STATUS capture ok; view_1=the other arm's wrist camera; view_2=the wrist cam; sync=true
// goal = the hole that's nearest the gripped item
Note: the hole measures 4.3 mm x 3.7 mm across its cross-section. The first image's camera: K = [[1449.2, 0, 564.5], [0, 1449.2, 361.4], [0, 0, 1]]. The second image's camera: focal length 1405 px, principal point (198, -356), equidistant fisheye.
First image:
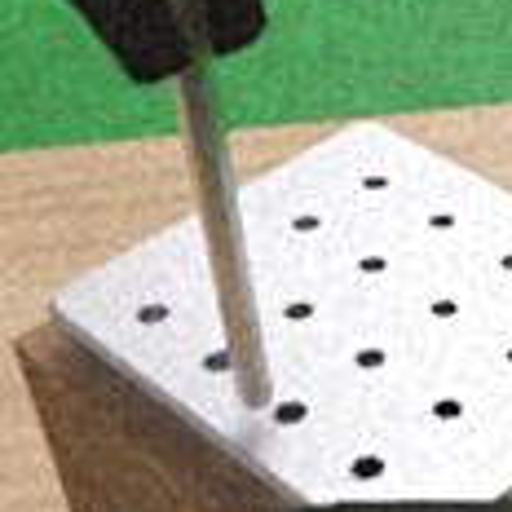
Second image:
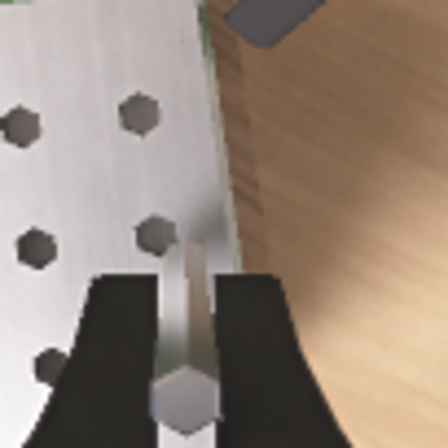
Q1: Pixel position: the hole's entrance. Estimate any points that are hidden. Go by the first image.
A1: (290, 412)

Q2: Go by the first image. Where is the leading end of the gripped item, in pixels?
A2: (256, 400)

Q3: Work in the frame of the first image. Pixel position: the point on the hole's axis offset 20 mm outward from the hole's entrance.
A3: (263, 259)

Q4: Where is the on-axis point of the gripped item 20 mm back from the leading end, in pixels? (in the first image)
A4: (225, 243)

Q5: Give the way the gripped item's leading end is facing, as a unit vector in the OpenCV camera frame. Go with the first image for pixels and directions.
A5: [0.00, 0.74, 0.68]

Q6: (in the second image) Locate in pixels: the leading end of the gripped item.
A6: (185, 256)

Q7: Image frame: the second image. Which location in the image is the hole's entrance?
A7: (156, 236)

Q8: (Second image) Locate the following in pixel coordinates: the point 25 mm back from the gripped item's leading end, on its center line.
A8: (185, 299)

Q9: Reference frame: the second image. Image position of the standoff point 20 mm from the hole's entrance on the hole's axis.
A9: (151, 264)

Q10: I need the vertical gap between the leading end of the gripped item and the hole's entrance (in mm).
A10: 2.2 mm

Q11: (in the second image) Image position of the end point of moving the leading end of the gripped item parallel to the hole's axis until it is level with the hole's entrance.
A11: (185, 253)

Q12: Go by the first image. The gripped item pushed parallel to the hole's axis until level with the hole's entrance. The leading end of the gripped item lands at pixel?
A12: (259, 415)

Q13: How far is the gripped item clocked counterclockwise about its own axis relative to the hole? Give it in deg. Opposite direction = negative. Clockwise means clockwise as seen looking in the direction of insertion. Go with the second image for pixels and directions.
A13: -7.1

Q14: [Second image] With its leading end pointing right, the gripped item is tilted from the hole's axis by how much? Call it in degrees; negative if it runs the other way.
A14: 0.0

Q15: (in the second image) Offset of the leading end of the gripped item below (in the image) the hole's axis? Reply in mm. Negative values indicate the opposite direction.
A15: 1.7

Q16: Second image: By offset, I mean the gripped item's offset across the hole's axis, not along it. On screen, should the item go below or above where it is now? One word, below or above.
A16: above
